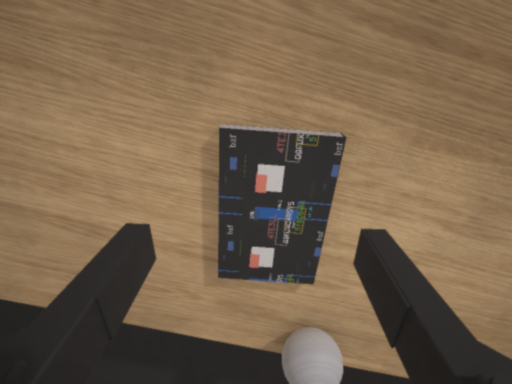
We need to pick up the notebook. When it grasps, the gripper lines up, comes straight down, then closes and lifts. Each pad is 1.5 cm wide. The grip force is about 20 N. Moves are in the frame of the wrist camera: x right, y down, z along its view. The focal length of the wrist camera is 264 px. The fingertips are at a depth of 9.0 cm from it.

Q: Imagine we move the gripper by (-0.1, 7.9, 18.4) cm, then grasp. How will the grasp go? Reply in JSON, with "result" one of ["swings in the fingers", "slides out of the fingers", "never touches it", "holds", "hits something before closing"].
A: {"result": "never touches it"}

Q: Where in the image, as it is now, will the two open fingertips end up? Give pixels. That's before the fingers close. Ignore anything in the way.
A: (221, 284) and (288, 286)

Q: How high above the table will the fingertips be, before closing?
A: 0.6 cm
